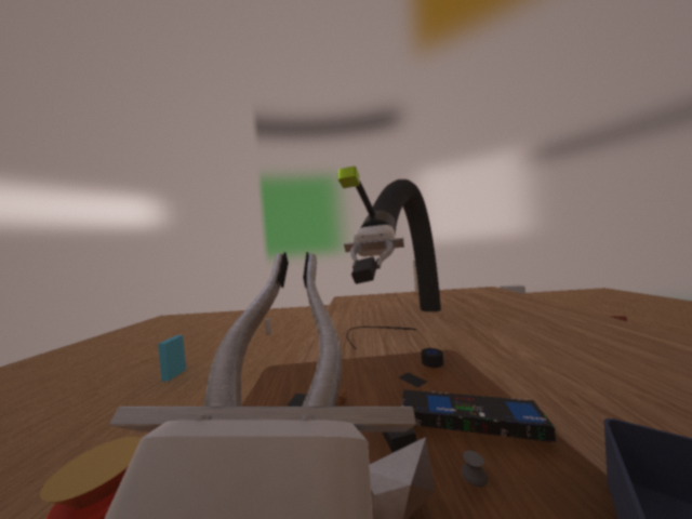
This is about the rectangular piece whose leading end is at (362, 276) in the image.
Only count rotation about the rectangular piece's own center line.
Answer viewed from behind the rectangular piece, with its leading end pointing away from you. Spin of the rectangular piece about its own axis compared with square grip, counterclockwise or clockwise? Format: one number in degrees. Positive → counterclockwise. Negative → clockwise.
-11
